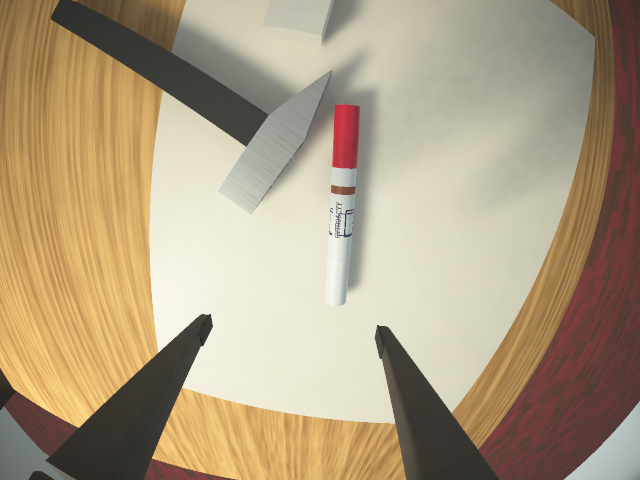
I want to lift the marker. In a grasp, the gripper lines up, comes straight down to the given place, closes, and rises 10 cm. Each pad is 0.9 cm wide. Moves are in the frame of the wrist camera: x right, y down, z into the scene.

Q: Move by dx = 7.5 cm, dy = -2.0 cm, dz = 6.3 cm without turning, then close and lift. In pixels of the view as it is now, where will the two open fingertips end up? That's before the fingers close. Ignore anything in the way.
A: (341, 273) and (452, 277)

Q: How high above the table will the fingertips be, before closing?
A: 0.7 cm

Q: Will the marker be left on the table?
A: Yes.
